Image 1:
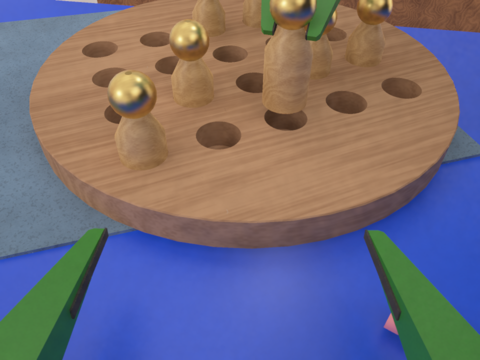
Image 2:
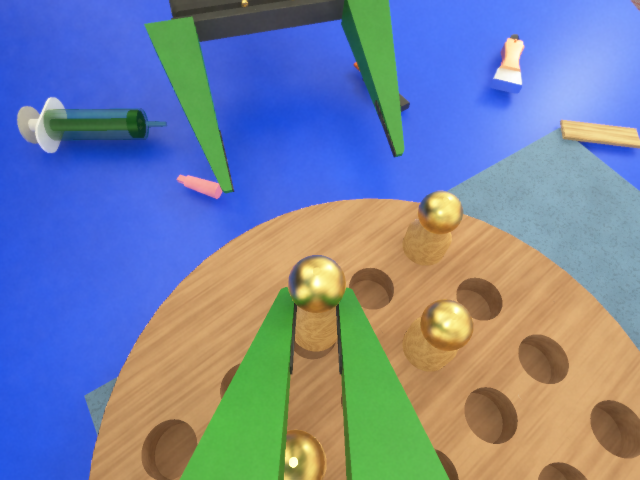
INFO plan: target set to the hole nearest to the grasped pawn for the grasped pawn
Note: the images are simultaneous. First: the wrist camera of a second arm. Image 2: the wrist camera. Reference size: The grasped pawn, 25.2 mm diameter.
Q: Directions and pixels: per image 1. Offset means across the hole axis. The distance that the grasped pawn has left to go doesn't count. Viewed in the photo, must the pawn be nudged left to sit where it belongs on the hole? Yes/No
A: No
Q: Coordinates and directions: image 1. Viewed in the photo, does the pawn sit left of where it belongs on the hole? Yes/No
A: Yes
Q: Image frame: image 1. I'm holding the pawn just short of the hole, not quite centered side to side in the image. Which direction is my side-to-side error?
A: Leftward.
